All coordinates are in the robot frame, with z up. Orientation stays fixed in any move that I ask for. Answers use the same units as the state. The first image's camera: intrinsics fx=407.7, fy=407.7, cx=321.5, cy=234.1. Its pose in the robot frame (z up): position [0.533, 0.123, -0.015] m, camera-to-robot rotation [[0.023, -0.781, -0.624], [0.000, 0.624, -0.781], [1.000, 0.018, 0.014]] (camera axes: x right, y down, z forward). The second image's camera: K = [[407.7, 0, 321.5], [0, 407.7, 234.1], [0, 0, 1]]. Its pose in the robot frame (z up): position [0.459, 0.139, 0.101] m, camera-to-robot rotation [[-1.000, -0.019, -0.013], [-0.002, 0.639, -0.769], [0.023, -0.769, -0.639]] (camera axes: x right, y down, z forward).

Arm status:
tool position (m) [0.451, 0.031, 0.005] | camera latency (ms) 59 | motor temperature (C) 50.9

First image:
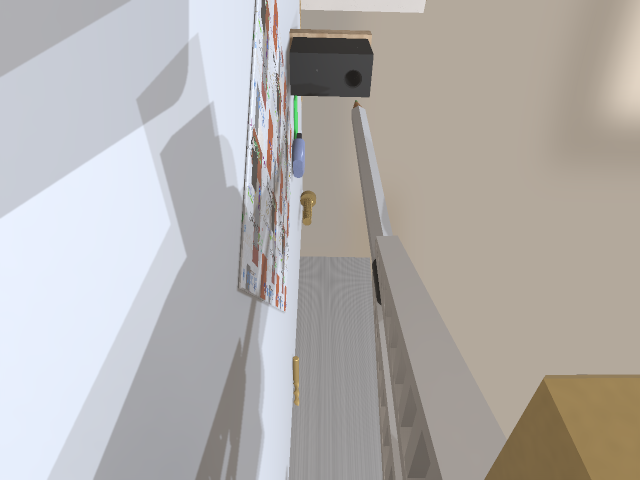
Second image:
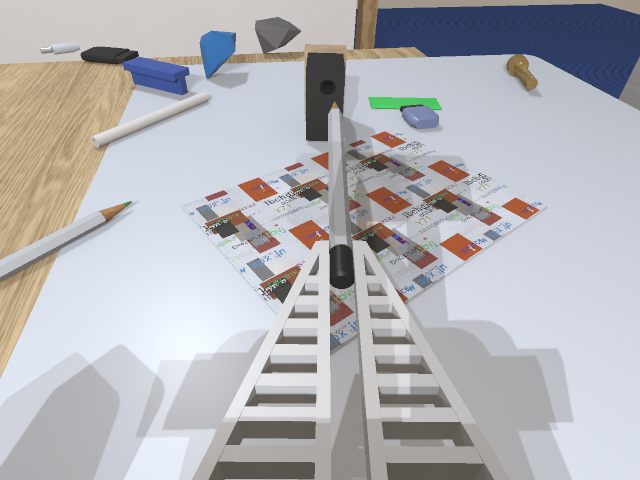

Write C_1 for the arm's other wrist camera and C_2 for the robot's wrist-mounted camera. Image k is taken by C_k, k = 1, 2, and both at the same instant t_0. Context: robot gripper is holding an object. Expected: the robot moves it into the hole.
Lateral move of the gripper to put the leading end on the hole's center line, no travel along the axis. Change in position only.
[0.004, 0.000, -0.001]
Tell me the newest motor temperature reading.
50.9 C
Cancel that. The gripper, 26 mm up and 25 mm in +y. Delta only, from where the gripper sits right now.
[0.000, 0.025, 0.026]
